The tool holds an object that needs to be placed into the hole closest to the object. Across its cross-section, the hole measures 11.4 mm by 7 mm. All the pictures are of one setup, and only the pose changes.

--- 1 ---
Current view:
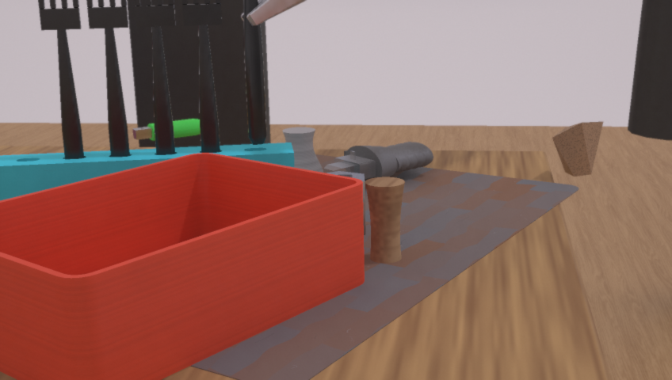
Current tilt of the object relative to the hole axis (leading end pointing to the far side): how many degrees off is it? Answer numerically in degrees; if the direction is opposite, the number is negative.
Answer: -4

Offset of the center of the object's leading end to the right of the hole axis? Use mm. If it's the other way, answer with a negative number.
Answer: 1.5

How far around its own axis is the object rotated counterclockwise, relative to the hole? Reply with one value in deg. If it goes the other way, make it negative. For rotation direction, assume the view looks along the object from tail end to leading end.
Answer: 16

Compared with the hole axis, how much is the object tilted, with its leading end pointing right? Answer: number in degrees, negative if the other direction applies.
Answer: 0

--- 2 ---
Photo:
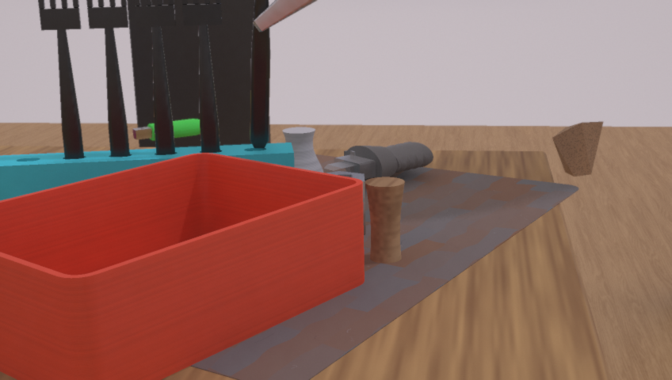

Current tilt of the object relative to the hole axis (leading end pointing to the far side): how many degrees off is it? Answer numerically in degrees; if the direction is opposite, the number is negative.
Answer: 8

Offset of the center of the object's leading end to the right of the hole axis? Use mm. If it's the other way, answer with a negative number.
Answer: 2.0

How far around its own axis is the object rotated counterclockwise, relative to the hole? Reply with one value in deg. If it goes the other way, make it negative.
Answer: 0

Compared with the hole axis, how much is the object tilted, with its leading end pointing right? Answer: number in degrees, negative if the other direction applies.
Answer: -3

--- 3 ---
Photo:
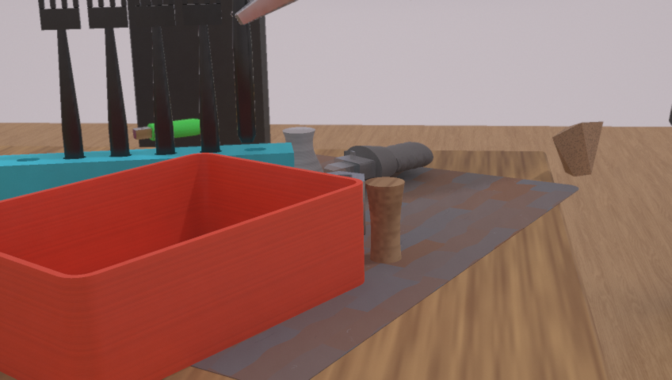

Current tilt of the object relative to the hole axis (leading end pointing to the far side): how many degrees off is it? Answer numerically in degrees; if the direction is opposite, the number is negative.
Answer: 0

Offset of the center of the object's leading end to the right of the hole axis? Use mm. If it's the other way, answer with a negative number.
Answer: -4.0

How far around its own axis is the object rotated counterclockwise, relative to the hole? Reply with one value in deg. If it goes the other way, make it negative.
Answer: 1

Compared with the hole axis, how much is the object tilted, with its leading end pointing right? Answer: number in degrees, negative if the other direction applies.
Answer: 0

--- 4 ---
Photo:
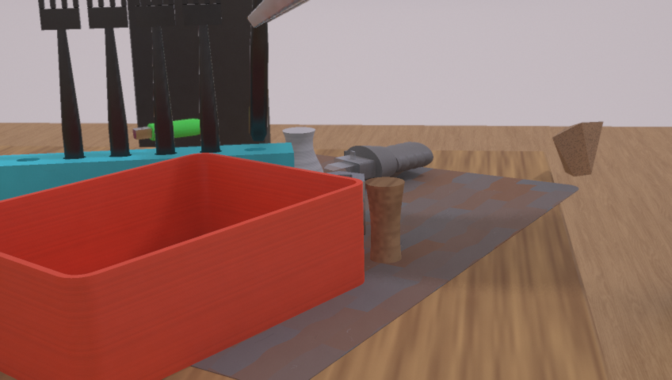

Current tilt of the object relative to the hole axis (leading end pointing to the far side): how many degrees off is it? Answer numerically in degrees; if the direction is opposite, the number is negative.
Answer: 5

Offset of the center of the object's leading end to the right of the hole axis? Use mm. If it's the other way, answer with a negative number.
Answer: 1.7

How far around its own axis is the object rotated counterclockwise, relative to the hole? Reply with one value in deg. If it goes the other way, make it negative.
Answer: -1

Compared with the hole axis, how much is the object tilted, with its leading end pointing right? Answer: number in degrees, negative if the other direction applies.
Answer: -3

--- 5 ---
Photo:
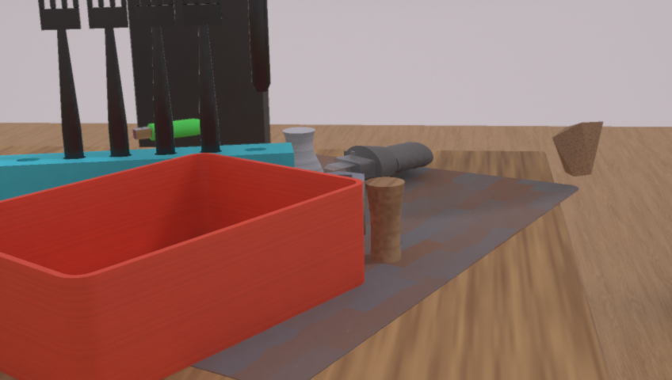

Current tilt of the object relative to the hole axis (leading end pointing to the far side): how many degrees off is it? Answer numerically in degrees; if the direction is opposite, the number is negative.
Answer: 0

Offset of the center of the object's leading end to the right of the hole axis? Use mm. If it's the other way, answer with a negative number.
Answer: 4.6

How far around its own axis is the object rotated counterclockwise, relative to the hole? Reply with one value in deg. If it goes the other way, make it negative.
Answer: 0

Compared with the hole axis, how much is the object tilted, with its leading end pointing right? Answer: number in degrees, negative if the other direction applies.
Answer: 0

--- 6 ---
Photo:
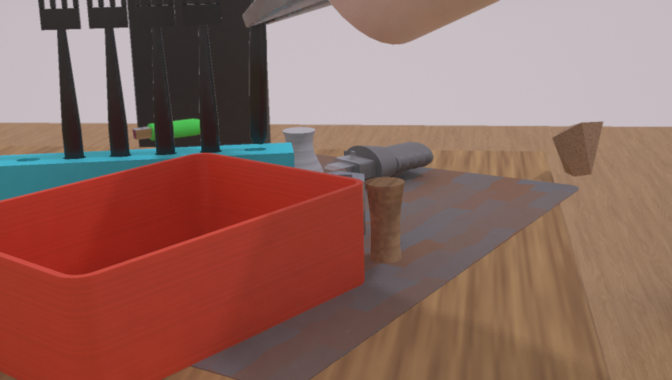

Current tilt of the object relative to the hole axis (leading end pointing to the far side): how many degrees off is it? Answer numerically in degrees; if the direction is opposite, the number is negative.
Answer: 1

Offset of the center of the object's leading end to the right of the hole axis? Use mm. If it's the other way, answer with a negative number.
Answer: 1.7

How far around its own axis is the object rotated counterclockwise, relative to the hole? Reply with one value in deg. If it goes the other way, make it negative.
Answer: -32

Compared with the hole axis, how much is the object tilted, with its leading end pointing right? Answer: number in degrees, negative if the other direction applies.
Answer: -3
